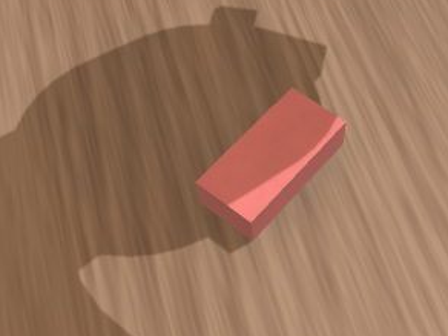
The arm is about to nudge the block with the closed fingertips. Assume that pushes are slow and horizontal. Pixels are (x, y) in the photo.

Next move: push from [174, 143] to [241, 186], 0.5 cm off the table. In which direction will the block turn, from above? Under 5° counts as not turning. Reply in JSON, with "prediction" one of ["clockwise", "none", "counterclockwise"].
{"prediction": "counterclockwise"}
